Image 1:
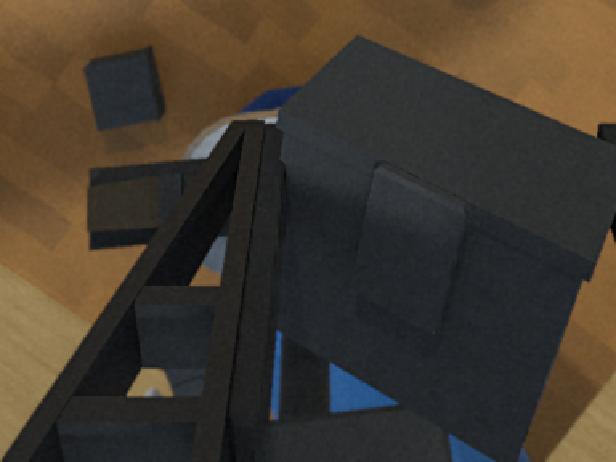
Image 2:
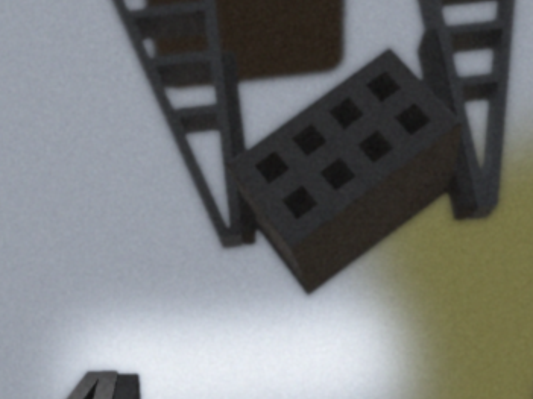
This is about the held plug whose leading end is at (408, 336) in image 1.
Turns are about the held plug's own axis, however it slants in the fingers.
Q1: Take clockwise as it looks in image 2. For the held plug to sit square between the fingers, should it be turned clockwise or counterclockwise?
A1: Clockwise
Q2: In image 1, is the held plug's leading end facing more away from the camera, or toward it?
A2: Away
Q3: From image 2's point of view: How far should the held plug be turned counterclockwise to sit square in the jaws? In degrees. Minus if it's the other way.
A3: -28
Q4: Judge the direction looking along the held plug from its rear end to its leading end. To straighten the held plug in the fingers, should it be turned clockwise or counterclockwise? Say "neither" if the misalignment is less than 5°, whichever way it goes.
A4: Counterclockwise
